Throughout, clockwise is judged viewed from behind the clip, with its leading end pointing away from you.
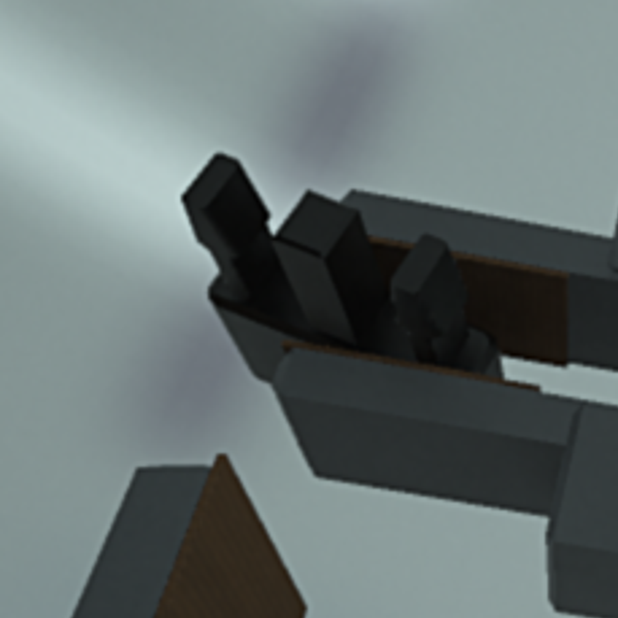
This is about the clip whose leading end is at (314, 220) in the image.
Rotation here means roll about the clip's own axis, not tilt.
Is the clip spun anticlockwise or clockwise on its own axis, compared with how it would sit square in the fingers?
Anticlockwise
